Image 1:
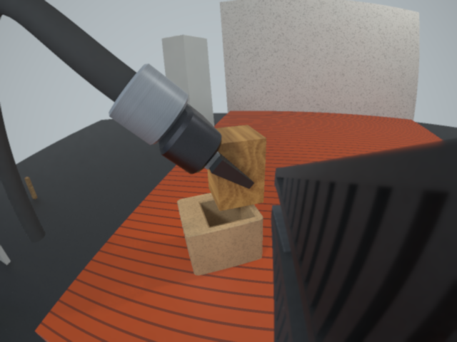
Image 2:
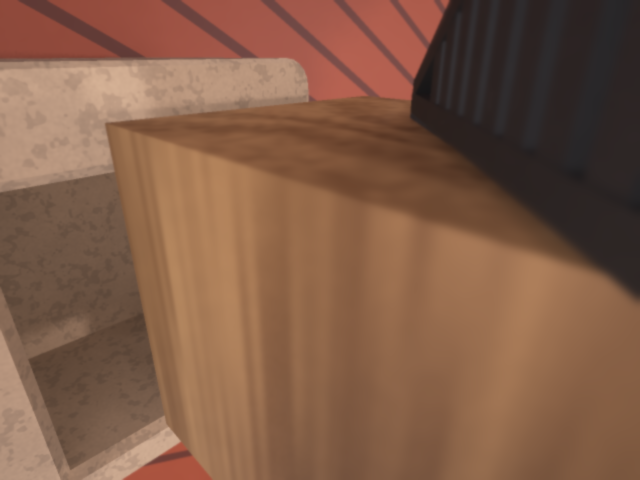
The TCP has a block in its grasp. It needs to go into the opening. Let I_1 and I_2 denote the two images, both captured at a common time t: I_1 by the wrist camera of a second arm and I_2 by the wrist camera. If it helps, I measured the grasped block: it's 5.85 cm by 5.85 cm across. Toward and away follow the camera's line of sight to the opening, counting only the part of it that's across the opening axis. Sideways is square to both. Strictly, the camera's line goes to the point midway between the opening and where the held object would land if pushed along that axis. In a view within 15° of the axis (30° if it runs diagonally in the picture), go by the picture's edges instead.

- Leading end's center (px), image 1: (234, 195)
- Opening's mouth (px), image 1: (226, 208)
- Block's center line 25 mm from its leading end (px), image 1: (234, 178)
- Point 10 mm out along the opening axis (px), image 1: (225, 202)
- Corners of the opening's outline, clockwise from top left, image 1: (199, 201), (239, 193), (255, 215), (209, 226)
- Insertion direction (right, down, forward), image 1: [0.07, 0.90, 0.44]
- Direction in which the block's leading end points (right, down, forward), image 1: [0.03, 0.90, 0.44]
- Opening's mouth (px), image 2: (187, 298)
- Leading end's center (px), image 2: (272, 246)
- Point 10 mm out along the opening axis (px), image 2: (210, 317)
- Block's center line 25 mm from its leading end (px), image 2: (363, 289)
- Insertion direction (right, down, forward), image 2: [-0.69, -0.30, 0.66]
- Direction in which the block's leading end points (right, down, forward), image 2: [-0.72, -0.30, 0.63]
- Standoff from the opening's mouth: 11 mm
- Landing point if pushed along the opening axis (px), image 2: (244, 232)
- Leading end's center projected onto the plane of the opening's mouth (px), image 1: (235, 201)

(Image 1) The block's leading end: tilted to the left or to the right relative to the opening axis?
Left

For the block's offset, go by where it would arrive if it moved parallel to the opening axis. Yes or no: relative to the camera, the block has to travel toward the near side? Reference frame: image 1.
Yes

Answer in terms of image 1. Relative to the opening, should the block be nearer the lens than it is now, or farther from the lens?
Nearer

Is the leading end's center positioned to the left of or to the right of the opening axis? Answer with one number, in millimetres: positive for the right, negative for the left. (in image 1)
+13
